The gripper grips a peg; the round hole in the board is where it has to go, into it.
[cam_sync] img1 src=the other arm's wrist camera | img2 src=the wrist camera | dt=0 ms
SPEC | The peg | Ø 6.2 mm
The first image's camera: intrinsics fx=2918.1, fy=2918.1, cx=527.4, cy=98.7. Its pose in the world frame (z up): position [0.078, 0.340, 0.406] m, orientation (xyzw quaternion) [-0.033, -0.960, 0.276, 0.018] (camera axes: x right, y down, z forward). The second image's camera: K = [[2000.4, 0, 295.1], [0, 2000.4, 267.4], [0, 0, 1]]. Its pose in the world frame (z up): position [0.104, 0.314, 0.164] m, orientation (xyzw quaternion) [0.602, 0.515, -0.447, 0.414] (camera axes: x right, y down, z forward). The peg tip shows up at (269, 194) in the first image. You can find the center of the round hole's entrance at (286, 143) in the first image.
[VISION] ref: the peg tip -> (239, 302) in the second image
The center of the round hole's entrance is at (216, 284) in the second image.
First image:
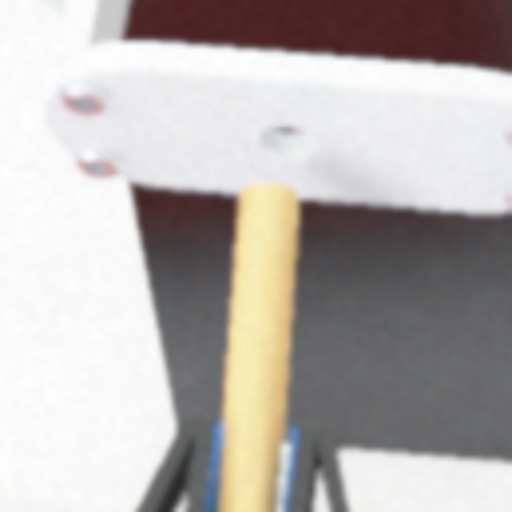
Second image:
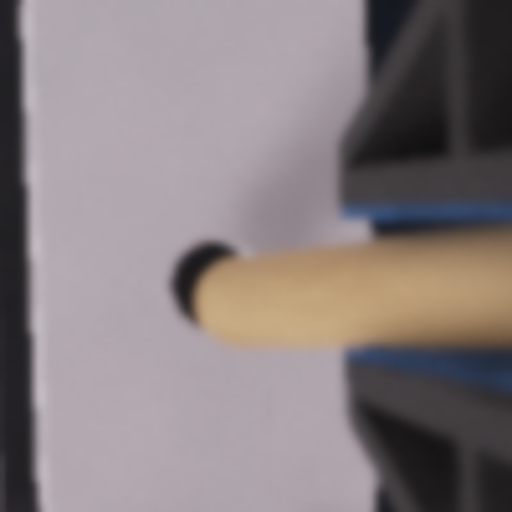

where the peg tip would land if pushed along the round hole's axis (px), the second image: (218, 297)
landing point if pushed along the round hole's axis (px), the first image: (277, 143)
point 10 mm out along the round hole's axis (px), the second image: (249, 290)
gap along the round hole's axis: 6.5 mm
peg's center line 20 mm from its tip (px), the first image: (258, 366)

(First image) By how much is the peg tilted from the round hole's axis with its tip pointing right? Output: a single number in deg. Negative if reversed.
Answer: -4

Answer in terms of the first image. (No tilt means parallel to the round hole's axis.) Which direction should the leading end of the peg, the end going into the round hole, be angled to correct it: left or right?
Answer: right
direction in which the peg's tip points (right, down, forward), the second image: [-0.35, 0.04, 0.94]

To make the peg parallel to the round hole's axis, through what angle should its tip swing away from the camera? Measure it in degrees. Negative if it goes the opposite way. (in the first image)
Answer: 5

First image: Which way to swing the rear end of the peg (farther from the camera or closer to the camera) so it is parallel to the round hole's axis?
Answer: closer
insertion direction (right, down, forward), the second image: [-0.26, -0.03, 0.97]
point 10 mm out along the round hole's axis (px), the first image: (274, 222)

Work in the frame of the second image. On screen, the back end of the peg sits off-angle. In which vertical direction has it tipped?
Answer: Up

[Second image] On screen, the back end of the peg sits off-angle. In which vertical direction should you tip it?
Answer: Down
